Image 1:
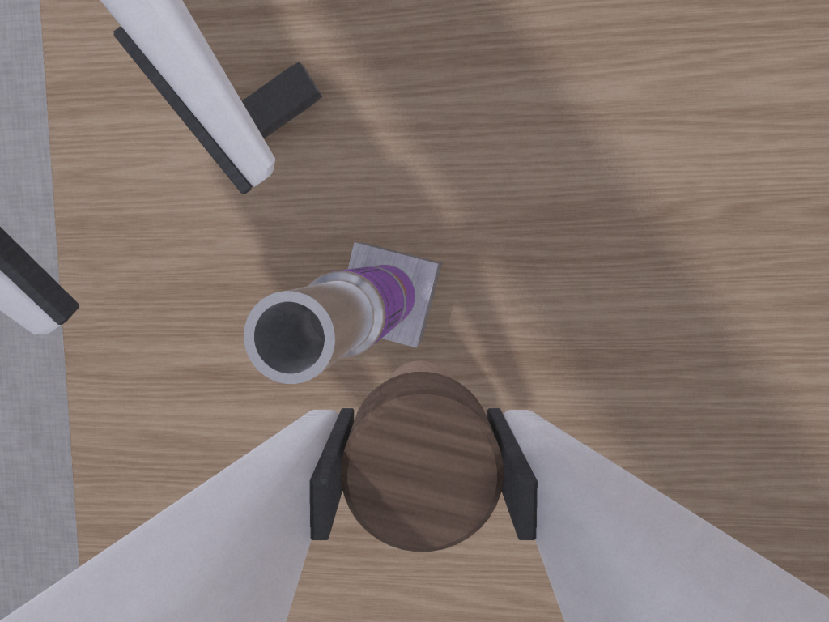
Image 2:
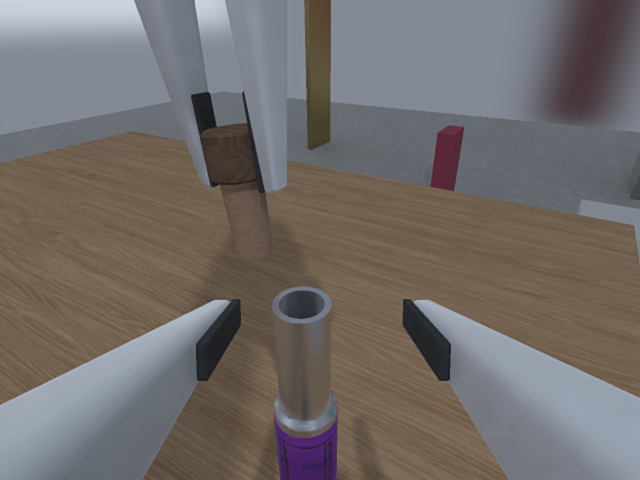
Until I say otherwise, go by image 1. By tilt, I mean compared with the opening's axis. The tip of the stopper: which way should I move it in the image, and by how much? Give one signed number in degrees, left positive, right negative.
-6°
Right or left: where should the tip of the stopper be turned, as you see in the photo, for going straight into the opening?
right
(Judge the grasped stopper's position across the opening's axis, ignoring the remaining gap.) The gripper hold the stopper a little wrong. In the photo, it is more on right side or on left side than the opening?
Right side
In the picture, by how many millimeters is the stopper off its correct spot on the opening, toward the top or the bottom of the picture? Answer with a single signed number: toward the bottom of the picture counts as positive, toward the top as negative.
+10.2 mm
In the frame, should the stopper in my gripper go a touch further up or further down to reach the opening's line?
up
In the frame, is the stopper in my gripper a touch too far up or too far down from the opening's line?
down
